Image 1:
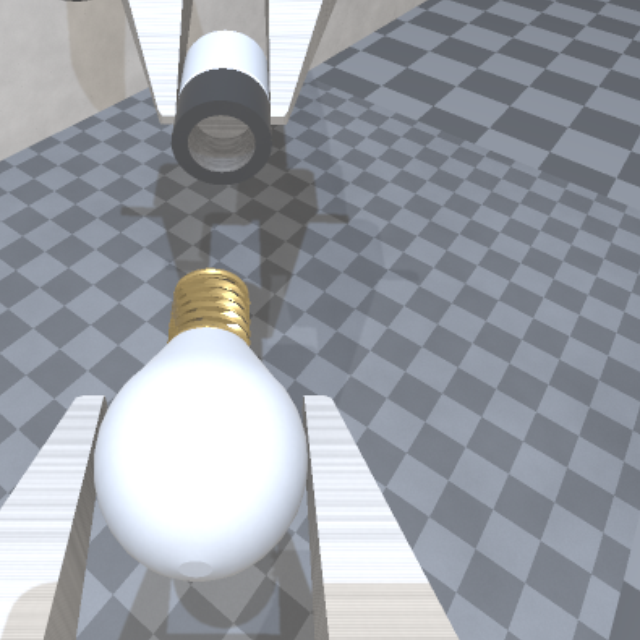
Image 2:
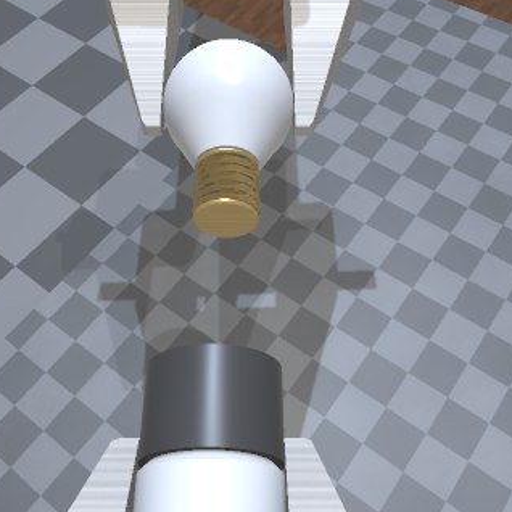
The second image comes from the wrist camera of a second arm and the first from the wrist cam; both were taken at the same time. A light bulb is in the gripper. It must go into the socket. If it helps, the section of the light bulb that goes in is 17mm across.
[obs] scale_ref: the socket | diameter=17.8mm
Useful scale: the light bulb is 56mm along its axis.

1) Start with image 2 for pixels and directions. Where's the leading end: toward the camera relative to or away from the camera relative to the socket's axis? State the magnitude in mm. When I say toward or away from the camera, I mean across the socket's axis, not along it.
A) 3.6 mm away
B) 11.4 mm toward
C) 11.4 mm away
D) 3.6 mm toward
C

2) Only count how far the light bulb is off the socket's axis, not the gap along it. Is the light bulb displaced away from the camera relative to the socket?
Yes
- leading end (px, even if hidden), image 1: (211, 294)
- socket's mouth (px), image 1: (221, 144)
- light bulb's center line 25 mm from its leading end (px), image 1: (206, 390)
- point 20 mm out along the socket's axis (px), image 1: (219, 190)
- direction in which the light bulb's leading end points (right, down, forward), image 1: [-0.01, -0.58, 0.82]
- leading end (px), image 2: (225, 221)
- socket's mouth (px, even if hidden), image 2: (214, 370)
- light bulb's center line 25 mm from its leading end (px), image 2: (227, 143)
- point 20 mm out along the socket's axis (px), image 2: (217, 280)
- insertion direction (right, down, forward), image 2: [0.00, 0.83, -0.56]
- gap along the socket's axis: 42.6 mm
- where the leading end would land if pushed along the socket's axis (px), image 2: (221, 390)
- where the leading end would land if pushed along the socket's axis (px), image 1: (218, 179)

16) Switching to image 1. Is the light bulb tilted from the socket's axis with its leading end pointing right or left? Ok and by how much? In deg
0°

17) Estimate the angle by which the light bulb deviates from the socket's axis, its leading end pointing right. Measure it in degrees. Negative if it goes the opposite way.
0
